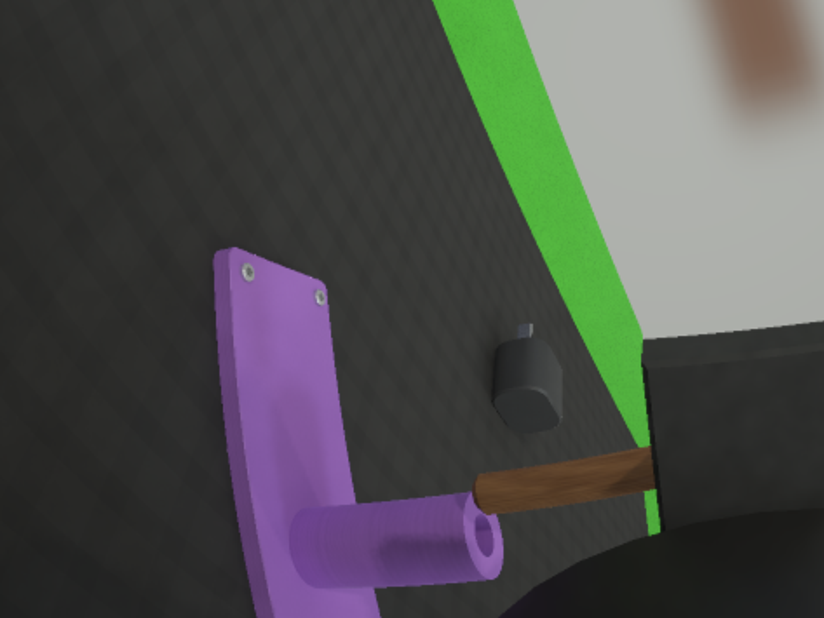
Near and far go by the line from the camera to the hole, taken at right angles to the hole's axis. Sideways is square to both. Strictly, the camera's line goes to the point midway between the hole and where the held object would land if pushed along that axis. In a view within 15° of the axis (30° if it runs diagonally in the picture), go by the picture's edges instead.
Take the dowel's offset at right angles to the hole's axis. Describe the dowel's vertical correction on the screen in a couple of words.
Move it down
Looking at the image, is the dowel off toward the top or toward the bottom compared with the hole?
It's off toward the top of the image.
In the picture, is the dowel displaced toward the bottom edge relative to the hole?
No
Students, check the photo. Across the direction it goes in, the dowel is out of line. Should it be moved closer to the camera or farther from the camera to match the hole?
Farther
